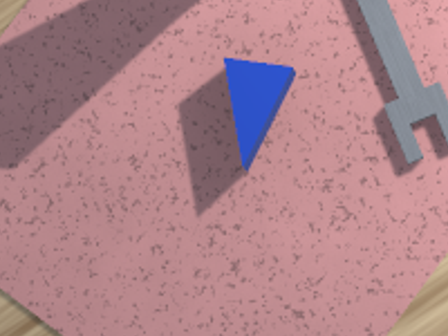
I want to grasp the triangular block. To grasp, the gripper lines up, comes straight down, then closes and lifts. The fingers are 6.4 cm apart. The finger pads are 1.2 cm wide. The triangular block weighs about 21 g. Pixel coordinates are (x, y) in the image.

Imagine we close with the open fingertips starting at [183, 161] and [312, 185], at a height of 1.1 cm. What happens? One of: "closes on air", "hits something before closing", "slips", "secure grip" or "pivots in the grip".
secure grip
